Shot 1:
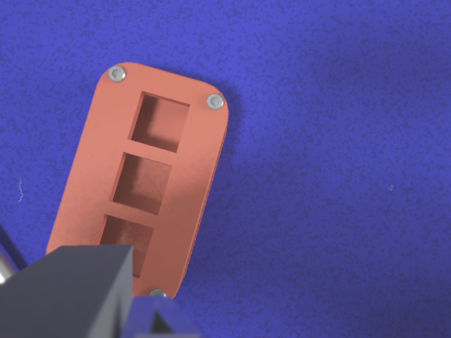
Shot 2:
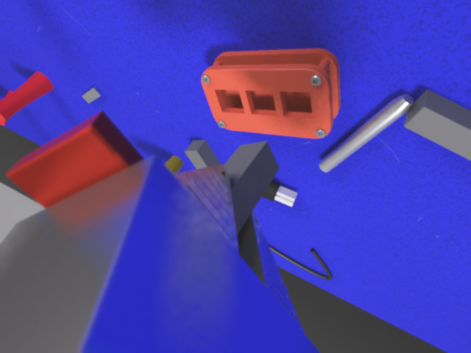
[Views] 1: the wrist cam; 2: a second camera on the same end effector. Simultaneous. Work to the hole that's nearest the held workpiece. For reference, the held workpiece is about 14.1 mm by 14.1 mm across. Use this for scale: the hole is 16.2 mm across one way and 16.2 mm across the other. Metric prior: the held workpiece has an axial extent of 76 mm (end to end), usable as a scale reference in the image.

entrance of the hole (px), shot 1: [121, 246]
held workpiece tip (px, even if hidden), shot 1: [97, 279]
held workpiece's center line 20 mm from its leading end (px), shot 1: [78, 307]
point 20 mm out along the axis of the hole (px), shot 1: [104, 254]
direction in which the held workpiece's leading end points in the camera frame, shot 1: [-0.14, 0.02, 0.99]
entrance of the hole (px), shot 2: [296, 105]
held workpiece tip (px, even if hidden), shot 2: [260, 156]
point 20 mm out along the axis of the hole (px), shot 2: [283, 129]
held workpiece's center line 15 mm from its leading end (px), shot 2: [244, 177]
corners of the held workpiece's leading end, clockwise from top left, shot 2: [242, 145], [267, 141], [278, 166], [253, 169]
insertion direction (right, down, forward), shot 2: [0.44, -0.71, 0.55]
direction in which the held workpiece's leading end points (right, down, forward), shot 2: [0.48, -0.60, 0.64]
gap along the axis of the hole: 46.0 mm
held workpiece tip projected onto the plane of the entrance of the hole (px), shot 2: [295, 95]
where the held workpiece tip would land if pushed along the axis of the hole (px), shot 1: [140, 251]
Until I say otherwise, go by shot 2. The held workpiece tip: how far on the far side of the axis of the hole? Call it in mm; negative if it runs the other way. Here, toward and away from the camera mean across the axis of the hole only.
-5.3
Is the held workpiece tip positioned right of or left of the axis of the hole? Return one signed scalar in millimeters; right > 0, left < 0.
-3.1
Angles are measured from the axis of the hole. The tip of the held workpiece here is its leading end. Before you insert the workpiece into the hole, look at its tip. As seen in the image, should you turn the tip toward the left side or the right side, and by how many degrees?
The left side, 4 degrees
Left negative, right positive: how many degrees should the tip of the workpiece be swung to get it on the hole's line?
-4°
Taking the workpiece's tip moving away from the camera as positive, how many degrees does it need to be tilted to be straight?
-7°
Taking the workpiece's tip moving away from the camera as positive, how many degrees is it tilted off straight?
7°
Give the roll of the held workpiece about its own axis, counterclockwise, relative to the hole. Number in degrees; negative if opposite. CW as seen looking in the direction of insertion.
16
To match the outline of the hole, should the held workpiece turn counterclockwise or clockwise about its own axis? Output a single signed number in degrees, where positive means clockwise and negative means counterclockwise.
16
